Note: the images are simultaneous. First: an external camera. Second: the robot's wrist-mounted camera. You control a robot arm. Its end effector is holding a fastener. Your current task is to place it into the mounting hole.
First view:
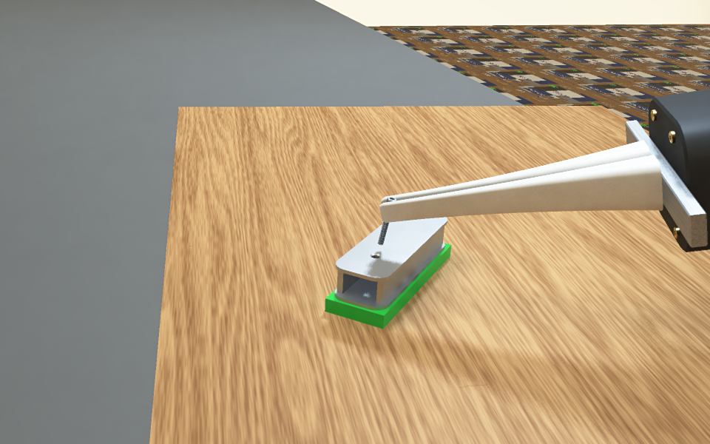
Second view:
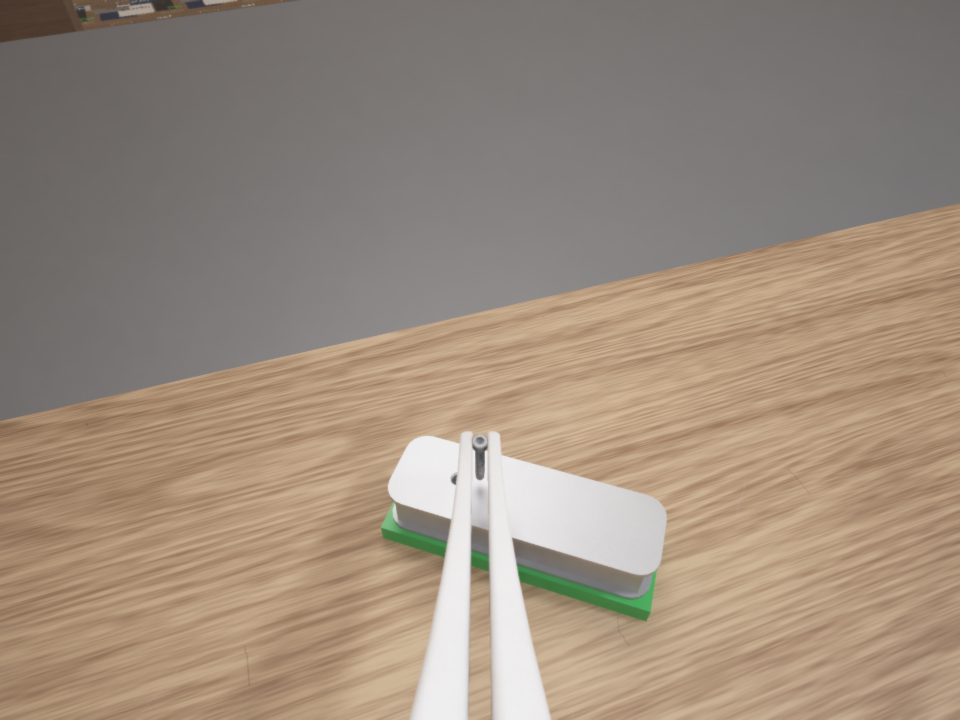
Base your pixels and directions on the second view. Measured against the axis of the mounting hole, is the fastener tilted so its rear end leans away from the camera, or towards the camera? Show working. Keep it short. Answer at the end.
If it were straight, the fastener would be seen about 34° from end-on
It's seen about 24° from end-on
Its rear end leans 34 - 24 = 10° towards the camera, so its bottom points away from the camera
Answer: towards
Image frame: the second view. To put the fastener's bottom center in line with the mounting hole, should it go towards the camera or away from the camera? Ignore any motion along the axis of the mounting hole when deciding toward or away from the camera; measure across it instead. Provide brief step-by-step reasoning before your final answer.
The second view: bottom at (480, 476), mounting hole at (458, 478)
The first view: bottom at (380, 243), mounting hole at (375, 255)
Let g be the gap along the axis, d the offset away from the second view's camera, and s the offset to the right in the second view
s ≈ 6.8 mm
In the second view it looks 0.4 mm out along the axis: 0.56 g + 0.83 d - 0.03 s = 0.4
In the first view it looks 5.9 mm out along the axis: 0.9 g + 0.03 d + 0.44 s = 5.9
Solving: g = 3.3 mm, d = -1.5 mm
Answer: away
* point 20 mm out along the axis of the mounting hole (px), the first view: (378, 216)
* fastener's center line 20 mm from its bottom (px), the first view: (390, 206)
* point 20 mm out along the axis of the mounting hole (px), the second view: (456, 440)
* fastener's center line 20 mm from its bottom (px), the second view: (480, 447)
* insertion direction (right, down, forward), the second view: [0.00, 0.70, 0.71]
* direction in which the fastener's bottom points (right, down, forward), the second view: [0.00, 0.57, 0.82]
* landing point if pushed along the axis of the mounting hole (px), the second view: (479, 482)
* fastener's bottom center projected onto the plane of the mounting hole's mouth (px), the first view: (380, 250)
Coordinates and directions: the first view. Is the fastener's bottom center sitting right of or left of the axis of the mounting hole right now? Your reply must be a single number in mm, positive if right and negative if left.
1.9
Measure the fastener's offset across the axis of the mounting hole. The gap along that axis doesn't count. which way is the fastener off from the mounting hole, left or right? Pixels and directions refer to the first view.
right
